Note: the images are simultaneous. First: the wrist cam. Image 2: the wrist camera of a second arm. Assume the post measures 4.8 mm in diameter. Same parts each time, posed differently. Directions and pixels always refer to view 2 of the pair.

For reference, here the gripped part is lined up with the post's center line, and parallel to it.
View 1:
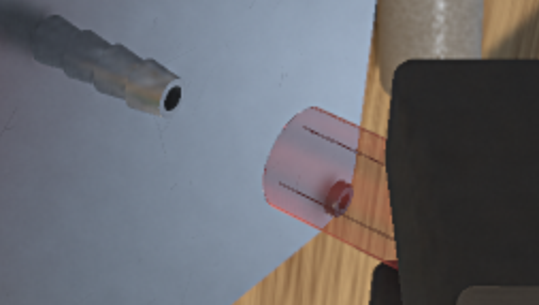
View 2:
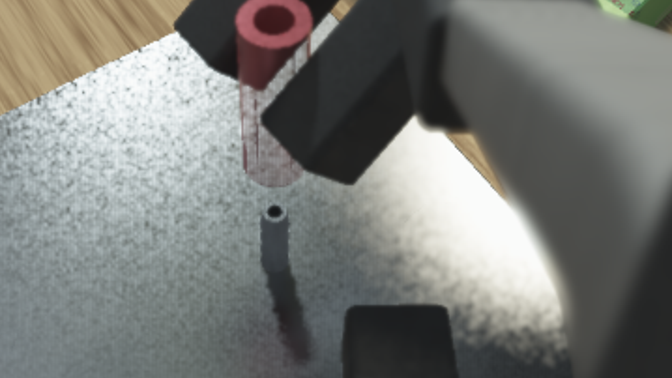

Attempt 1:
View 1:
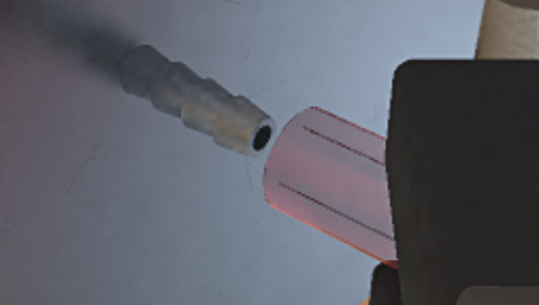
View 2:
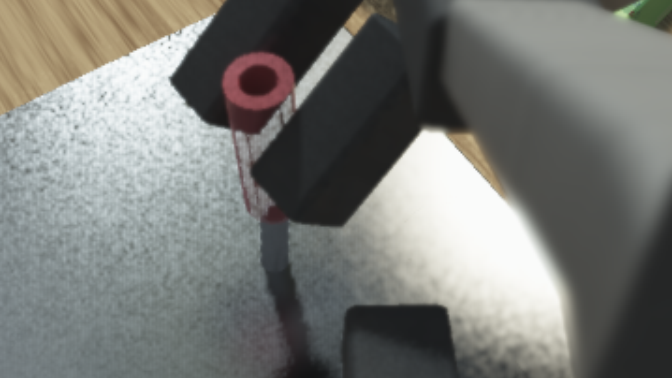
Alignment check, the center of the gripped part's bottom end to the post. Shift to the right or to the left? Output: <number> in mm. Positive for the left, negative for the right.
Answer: -0.1

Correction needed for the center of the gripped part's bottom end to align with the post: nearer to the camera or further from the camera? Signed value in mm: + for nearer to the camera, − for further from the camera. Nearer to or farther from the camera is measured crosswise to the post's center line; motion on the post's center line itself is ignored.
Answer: 0.1
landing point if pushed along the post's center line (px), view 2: [274, 211]

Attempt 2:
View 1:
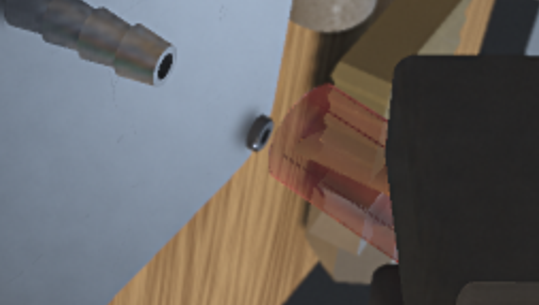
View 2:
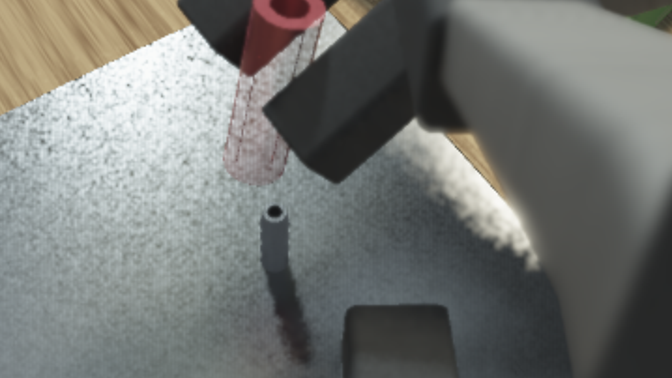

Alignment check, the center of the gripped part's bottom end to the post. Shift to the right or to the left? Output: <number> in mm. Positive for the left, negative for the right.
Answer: -3.0

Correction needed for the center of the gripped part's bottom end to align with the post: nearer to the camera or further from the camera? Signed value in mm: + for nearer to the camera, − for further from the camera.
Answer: 0.5
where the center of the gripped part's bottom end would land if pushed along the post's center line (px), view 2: [255, 209]

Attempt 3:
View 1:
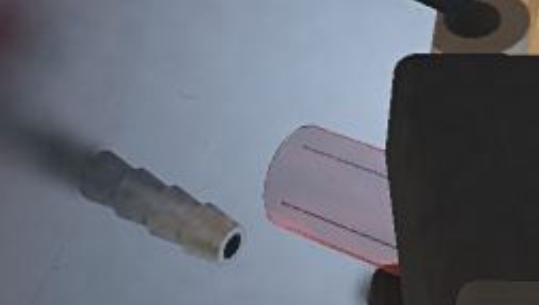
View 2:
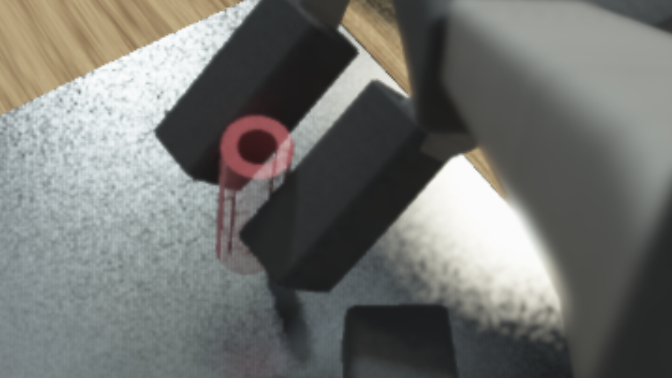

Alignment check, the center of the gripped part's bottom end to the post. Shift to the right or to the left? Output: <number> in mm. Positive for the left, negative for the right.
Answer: -4.5

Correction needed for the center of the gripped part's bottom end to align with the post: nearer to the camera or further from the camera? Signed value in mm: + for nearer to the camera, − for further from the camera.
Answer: -6.8
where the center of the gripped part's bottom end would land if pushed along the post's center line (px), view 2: [245, 250]

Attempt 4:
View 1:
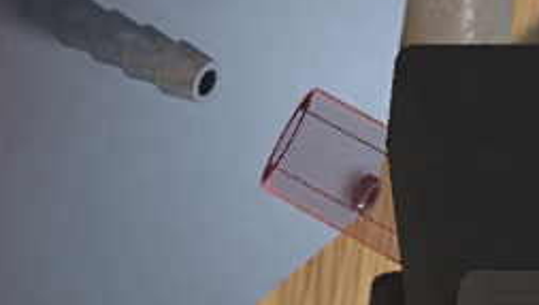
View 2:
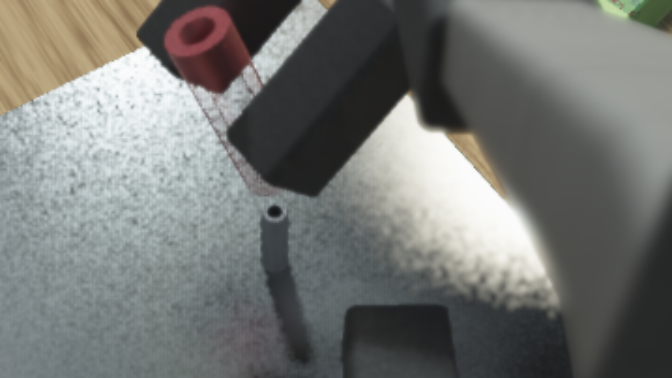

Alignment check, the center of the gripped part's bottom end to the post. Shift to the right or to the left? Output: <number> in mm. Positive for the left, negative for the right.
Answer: 0.0

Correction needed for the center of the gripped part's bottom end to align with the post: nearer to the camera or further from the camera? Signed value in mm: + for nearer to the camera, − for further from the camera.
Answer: 1.3
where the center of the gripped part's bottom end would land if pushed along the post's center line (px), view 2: [274, 204]
